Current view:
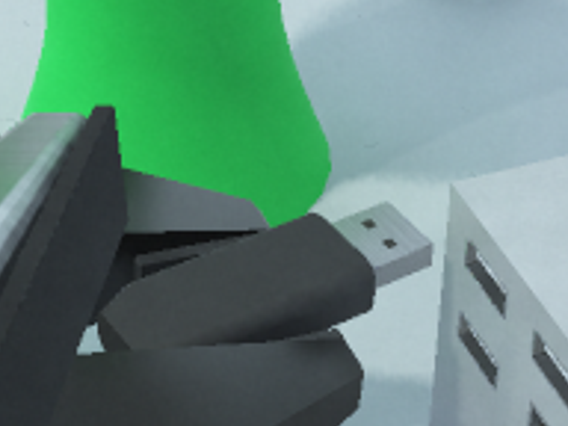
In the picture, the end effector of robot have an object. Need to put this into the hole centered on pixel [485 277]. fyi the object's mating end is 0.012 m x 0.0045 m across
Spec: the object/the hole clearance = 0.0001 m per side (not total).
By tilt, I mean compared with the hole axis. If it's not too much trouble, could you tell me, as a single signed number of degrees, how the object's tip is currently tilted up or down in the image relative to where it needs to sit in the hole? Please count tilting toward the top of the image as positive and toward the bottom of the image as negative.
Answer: +7.7°
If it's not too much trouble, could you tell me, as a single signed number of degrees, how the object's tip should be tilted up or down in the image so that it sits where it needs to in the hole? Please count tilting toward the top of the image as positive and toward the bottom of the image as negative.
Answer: -7.7°
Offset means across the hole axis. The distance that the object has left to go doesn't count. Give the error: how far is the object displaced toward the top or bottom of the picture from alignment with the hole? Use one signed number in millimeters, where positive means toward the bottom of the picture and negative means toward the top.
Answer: -9 mm
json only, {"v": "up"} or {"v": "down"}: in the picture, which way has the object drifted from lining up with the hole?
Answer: {"v": "up"}
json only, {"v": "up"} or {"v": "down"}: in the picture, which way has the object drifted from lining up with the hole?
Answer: {"v": "up"}
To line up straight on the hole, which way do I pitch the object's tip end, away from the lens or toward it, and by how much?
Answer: Toward the lens, 8.5°
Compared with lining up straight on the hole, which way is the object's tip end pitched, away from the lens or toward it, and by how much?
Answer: Away from the lens, 8.5°
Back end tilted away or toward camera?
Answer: toward
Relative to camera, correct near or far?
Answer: Near
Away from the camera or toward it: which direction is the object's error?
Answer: Away from the camera.
